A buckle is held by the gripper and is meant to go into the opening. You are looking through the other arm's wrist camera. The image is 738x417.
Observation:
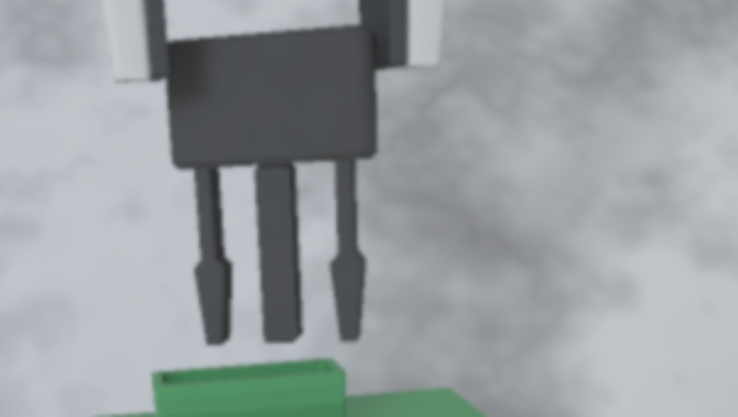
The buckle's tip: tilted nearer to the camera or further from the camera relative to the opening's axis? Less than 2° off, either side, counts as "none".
nearer
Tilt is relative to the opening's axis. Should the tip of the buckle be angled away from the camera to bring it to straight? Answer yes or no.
yes
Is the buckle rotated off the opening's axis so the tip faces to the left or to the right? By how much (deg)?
0°
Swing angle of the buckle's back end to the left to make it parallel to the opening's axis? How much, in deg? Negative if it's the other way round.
0
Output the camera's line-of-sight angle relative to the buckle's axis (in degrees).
81
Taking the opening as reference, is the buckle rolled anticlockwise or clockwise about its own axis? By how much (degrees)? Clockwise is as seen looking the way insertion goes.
18° clockwise
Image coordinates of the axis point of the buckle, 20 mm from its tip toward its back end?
[277, 204]
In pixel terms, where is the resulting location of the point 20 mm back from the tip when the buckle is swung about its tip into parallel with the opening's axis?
[278, 205]
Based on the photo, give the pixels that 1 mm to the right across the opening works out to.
6.4
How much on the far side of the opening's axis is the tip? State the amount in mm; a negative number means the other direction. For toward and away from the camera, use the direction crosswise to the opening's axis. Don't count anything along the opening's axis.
-0.1
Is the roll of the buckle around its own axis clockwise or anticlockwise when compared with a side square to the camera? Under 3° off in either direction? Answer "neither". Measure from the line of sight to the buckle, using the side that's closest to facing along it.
clockwise
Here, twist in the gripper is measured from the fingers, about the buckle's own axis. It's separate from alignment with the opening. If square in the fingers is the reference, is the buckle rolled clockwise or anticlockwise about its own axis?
clockwise
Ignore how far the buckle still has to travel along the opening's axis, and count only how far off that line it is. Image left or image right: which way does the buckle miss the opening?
Image right
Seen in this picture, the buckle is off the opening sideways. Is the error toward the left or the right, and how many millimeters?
Toward the right, 6.0 mm
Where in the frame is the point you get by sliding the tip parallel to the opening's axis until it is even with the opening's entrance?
[285, 370]
